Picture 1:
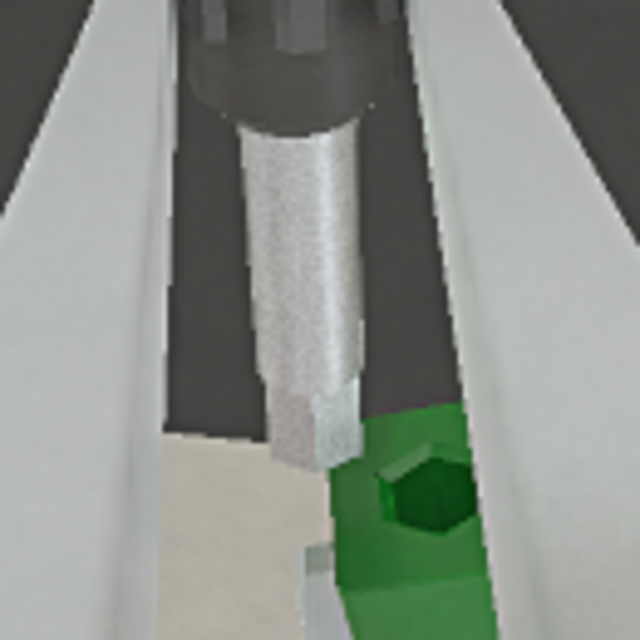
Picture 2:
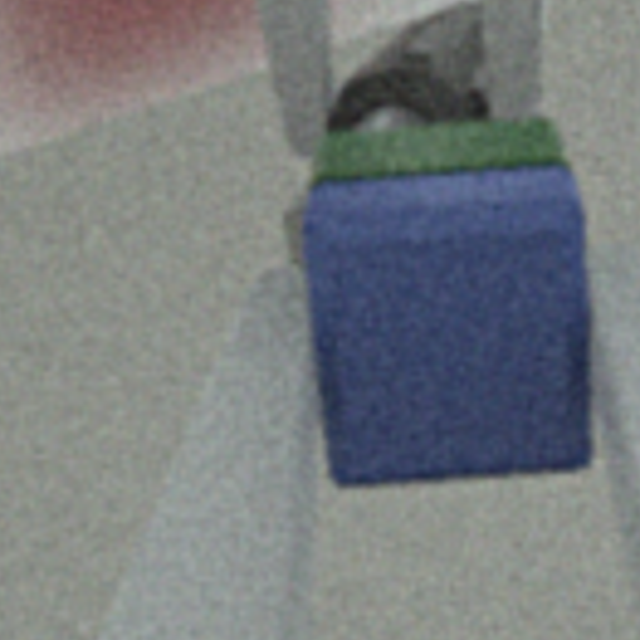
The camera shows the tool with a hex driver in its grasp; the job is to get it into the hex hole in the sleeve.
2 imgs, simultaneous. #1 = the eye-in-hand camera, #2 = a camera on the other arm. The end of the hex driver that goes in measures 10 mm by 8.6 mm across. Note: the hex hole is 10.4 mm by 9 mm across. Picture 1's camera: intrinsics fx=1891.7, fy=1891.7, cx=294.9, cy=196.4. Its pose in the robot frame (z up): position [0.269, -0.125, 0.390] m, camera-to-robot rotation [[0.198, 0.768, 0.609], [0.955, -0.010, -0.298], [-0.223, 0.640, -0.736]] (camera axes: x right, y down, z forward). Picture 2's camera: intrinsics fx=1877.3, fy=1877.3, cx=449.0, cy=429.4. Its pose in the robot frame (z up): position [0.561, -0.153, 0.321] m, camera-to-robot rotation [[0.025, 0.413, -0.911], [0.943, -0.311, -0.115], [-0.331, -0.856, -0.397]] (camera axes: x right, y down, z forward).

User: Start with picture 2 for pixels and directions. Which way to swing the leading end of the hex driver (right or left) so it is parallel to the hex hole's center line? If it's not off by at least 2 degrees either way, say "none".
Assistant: right
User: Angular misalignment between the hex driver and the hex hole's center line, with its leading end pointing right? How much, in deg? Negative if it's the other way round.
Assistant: -9
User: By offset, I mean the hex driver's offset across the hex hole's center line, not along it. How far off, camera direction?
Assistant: 1 mm too far from the camera.
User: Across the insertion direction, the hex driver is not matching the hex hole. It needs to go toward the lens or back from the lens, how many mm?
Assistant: Toward the lens, 1 mm.
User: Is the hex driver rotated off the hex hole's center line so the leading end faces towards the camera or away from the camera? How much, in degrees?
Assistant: 5 degrees towards
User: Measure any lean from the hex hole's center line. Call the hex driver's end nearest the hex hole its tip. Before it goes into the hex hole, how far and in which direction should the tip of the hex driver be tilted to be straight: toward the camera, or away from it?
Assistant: 5° away from the camera
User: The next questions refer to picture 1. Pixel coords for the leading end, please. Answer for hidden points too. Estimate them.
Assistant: (315, 444)
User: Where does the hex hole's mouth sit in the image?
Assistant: (435, 487)
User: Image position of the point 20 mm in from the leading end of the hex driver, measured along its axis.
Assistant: (305, 273)
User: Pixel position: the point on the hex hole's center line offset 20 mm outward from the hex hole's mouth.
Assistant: (401, 339)
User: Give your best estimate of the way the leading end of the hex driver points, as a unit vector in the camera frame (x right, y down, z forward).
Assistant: [0.05, 0.84, 0.54]
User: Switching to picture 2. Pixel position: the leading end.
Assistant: (330, 235)
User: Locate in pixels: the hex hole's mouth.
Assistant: (445, 251)
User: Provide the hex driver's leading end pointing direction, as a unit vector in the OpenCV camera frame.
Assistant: [-0.13, 0.34, -0.93]
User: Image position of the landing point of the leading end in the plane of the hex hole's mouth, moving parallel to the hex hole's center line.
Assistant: (327, 265)
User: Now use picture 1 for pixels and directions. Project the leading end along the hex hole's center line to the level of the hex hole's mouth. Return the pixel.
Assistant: (331, 501)
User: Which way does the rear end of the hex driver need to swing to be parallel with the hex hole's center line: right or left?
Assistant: left
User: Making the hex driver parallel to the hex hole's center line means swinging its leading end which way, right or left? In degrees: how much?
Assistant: 9 degrees right
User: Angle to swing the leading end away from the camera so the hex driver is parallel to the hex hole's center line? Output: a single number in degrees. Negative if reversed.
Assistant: +4
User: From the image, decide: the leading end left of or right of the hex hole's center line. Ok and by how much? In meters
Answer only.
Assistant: 0.010 m left
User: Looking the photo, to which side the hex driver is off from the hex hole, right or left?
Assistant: Left
